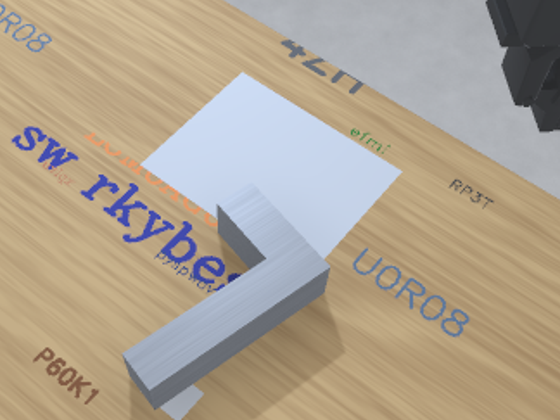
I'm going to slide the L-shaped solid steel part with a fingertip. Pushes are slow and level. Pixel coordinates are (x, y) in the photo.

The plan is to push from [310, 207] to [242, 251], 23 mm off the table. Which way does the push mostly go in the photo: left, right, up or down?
left

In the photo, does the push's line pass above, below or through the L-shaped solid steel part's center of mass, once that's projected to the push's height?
Above it

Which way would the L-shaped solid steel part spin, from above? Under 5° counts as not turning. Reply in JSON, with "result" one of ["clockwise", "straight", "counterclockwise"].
{"result": "counterclockwise"}
